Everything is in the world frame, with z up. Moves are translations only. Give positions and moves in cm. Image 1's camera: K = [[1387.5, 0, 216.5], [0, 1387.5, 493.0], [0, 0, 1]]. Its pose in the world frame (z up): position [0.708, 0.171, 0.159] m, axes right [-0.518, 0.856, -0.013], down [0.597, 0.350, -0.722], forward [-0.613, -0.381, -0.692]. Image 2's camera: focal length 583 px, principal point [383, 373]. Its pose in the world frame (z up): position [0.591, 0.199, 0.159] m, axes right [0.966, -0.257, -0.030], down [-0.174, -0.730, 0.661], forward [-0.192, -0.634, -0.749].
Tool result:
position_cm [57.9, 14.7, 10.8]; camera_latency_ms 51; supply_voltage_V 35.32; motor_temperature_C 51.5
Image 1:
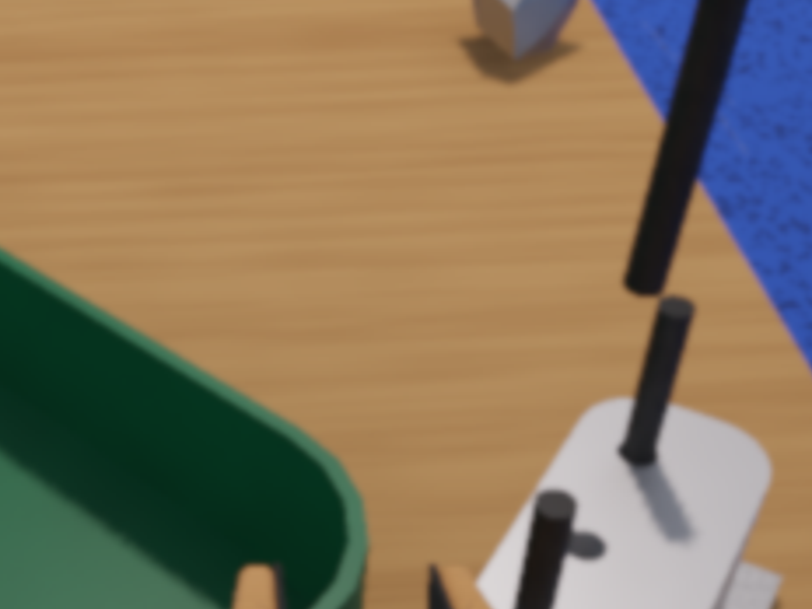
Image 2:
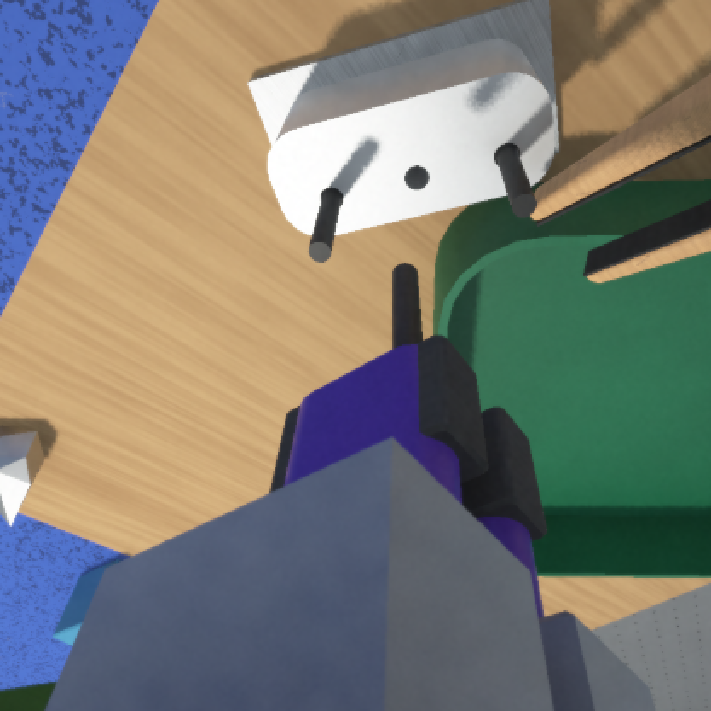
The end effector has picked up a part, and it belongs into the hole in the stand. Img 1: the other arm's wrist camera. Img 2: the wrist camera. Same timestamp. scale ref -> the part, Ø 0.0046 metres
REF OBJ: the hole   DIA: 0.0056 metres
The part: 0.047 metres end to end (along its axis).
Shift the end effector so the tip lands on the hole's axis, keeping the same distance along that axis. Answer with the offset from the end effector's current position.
[0.3, 0.1, 0.0]

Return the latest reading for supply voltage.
35.32 V
